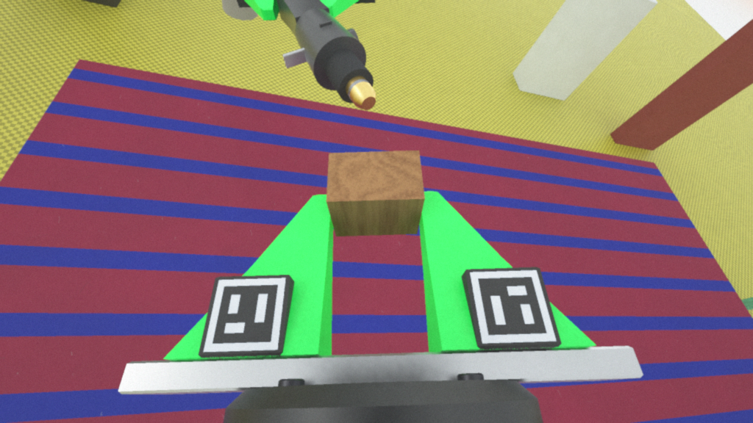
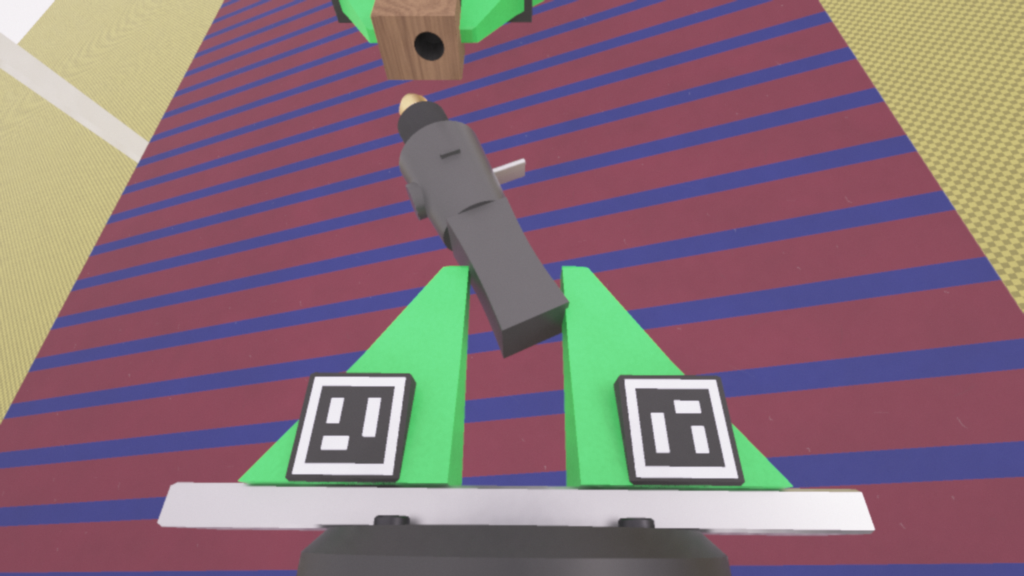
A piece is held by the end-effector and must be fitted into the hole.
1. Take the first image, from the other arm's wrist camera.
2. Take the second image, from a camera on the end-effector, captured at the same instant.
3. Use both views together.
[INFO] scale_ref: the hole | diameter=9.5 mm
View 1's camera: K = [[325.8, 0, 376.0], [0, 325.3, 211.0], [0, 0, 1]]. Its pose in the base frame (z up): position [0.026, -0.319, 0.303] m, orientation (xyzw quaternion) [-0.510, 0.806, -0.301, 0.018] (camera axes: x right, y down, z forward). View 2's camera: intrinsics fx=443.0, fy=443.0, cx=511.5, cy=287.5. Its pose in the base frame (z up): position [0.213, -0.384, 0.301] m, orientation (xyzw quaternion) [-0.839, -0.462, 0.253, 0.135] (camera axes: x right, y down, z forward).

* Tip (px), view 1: (368, 103)
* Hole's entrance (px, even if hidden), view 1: (363, 172)
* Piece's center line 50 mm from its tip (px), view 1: (314, 29)
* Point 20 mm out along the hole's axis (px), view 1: (362, 123)
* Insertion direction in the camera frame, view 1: [0.03, 0.87, -0.49]
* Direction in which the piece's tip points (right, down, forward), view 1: [0.46, 0.76, -0.46]
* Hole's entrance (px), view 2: (429, 46)
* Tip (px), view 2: (410, 102)
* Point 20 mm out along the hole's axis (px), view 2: (422, 86)
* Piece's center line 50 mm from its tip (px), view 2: (480, 231)
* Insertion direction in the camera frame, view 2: [0.01, -0.86, 0.50]
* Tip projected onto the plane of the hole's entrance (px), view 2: (421, 43)
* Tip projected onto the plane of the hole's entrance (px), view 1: (370, 169)

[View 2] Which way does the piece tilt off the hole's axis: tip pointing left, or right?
Left

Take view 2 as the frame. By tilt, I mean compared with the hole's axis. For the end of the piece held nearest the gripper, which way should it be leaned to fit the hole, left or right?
left

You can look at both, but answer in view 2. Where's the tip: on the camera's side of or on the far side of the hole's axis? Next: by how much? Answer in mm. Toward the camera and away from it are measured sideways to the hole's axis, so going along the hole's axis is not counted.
Camera's side, 0.3 mm
